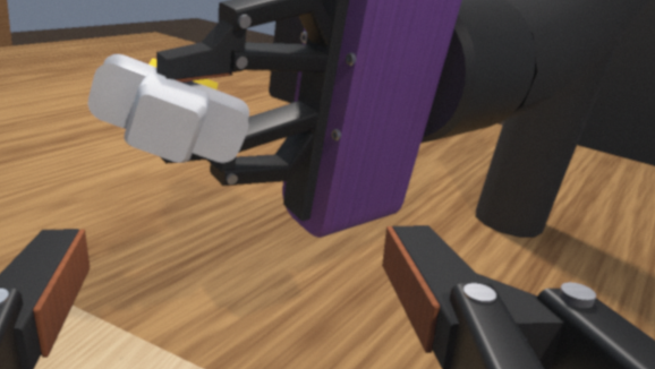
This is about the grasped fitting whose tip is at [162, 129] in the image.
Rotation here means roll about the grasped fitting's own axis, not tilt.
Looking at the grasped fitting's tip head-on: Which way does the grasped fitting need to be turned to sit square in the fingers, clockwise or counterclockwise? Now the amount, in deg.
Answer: 17 degrees counterclockwise
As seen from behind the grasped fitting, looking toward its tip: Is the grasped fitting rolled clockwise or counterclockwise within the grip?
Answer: Counterclockwise
